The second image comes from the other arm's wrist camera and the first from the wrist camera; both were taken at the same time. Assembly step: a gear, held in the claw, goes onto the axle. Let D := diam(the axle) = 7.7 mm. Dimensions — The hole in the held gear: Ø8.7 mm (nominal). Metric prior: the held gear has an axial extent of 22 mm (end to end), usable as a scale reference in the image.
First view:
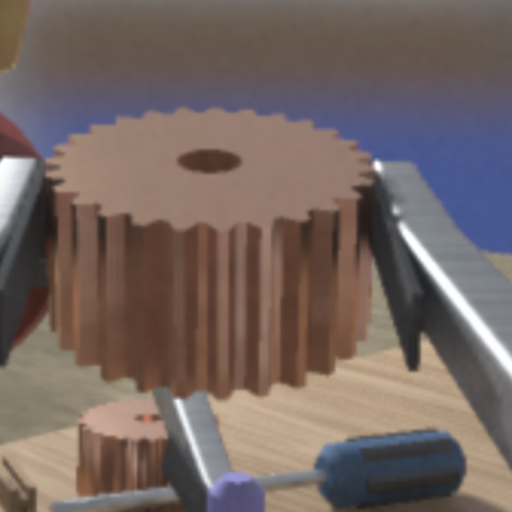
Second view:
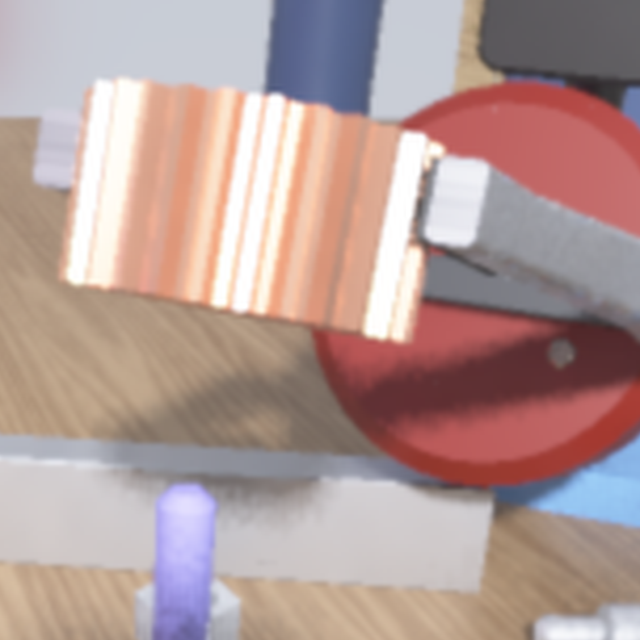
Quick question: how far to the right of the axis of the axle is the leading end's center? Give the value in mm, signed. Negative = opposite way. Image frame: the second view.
4.8
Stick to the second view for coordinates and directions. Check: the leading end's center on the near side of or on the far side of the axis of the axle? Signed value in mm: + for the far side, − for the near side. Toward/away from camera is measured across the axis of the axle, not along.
1.1
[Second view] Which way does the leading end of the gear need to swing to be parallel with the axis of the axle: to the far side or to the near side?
Far side
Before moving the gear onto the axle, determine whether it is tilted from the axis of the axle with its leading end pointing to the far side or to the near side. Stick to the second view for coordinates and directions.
Near side
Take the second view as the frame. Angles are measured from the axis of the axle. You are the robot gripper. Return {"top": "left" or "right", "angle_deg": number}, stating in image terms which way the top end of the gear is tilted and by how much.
{"top": "right", "angle_deg": 7}
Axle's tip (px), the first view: (237, 477)
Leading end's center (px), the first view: (209, 310)
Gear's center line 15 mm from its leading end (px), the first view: (209, 207)
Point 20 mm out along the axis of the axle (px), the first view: (237, 328)
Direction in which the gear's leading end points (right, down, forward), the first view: [0.00, 0.97, 0.23]
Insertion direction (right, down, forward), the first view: [0.00, 1.00, -0.07]
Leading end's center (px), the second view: (234, 312)
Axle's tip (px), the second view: (187, 490)
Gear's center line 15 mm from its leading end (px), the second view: (256, 184)
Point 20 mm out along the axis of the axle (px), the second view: (193, 337)
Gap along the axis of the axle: 23.0 mm
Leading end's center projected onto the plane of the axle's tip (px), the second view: (224, 489)
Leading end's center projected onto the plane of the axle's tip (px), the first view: (208, 484)
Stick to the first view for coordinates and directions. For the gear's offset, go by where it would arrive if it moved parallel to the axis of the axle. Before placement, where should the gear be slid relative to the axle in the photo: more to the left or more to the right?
It should be slid more to the right.
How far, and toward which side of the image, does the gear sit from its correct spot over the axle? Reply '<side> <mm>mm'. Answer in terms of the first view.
left 3.9mm
